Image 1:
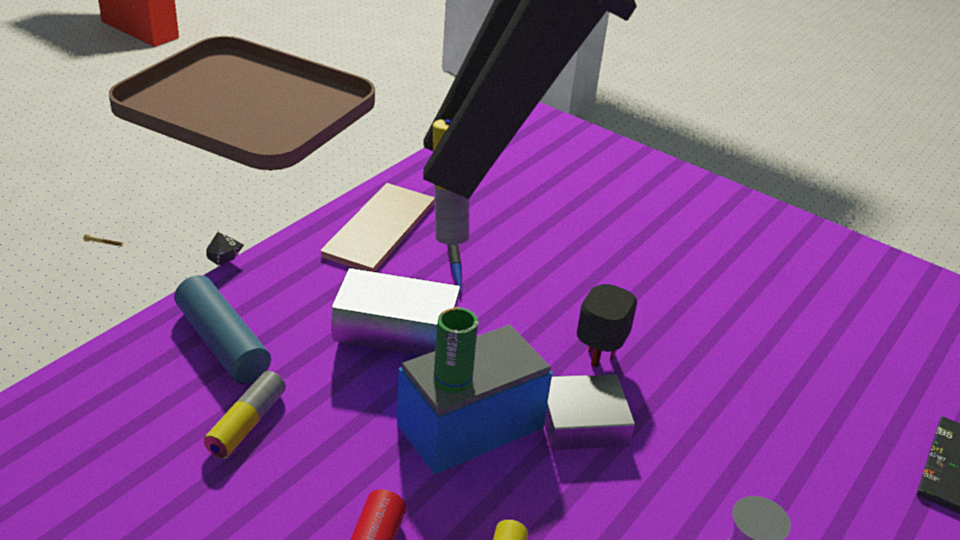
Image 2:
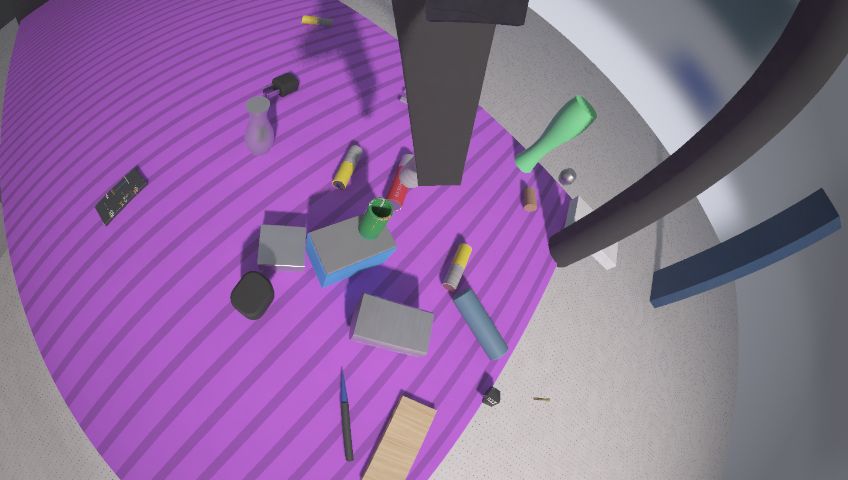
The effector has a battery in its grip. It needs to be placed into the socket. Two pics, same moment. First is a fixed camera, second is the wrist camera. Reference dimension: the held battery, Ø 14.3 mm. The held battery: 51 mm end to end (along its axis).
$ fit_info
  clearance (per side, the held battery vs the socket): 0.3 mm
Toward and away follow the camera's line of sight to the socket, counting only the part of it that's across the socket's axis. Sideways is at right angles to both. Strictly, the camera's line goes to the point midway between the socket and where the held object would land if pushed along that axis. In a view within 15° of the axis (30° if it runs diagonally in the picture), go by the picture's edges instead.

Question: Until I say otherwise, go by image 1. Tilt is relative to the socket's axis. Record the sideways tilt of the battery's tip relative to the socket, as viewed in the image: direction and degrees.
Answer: Right, 4.6°

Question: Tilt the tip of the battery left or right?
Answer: Left

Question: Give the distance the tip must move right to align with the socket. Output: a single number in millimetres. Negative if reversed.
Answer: 5.1

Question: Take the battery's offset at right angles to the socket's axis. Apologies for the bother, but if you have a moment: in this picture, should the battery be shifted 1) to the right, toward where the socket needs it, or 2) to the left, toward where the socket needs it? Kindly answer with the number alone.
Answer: 1

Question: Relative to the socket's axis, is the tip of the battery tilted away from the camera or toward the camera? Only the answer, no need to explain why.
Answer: Toward
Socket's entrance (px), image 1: (457,319)
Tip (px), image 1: (452,238)
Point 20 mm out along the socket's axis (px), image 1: (460,284)
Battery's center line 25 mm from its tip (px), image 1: (451,182)
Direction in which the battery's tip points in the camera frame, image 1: [0.00, 0.90, 0.44]
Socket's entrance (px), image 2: (381,208)
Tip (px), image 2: (409,177)
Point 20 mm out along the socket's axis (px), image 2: (389,194)
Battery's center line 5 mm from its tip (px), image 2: (413,173)
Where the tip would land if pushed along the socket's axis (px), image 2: (388,210)
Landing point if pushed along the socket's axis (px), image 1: (446,318)

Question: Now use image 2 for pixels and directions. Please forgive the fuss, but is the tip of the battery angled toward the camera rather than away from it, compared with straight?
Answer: No
